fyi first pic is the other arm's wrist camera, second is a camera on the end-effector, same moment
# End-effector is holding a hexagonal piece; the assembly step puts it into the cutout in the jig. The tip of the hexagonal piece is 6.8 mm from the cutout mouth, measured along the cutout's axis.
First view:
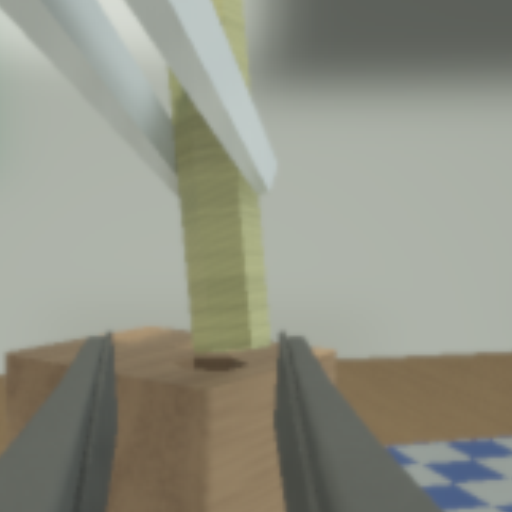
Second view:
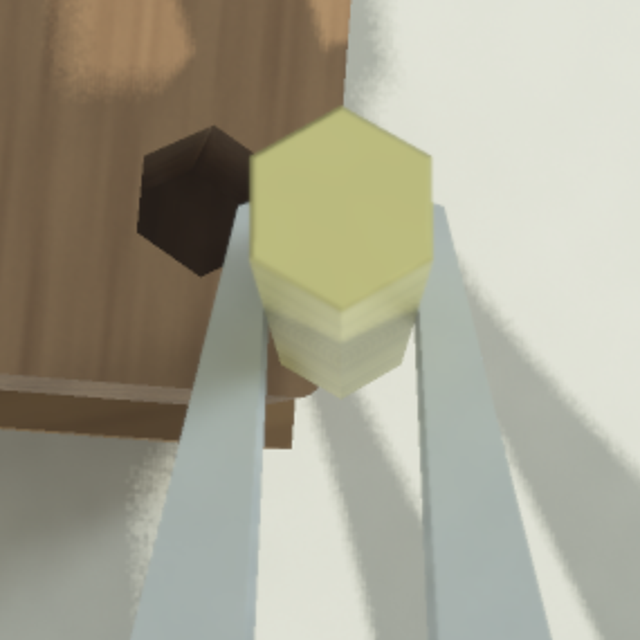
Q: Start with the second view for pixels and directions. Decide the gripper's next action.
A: Swing the hexagonal piece's top 9° to the right and 4° toward the bottom of the picture, pivoting on its bottom. Roll it 4° clockwise, as seen from its top. Shift the hexagonal piece 14.3 mm to the left and 15.0 mm toward the top of the picture. Then push it straight in.
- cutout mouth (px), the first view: (209, 363)
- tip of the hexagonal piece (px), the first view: (232, 349)
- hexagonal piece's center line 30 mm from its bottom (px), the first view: (218, 191)
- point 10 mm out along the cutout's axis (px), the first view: (210, 317)
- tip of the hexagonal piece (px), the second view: (341, 330)
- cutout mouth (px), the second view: (207, 200)
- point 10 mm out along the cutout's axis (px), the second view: (215, 187)
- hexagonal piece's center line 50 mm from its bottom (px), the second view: (341, 249)
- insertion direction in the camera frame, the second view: [-0.16, 0.17, 0.97]
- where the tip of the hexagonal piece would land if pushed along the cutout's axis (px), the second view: (331, 334)
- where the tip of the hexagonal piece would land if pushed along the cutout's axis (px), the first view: (231, 383)
